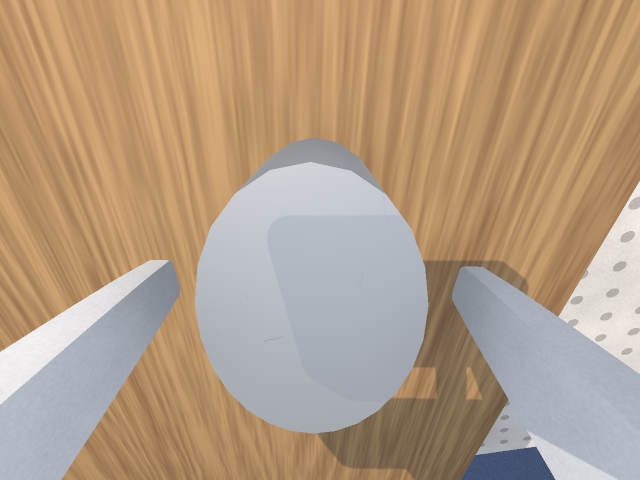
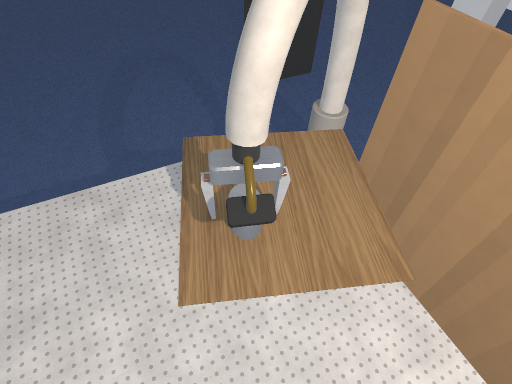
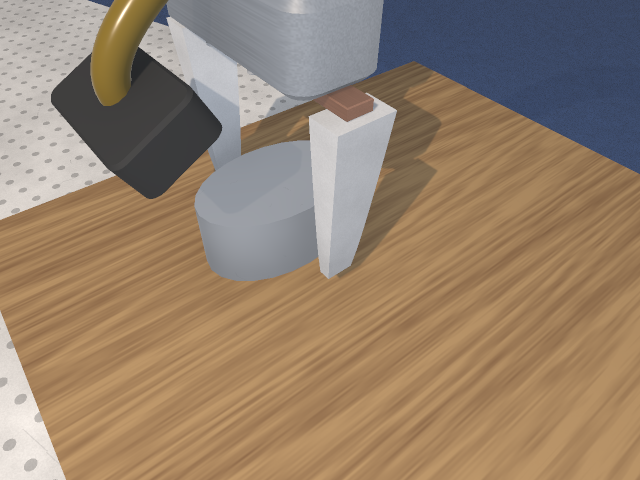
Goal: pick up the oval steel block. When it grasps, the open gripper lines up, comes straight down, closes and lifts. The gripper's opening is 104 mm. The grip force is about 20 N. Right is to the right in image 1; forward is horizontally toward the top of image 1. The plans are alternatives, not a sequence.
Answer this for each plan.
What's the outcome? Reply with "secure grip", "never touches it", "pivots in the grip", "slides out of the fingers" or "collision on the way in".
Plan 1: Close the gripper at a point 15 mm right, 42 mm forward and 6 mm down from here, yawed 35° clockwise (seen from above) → slides out of the fingers
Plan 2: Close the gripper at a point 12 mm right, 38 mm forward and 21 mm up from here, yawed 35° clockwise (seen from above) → slides out of the fingers
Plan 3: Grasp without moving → secure grip
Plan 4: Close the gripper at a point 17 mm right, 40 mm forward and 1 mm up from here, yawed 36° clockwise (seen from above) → slides out of the fingers
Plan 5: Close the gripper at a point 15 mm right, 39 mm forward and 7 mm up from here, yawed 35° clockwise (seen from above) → slides out of the fingers
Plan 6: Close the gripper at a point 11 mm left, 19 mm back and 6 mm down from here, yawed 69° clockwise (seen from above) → collision on the way in
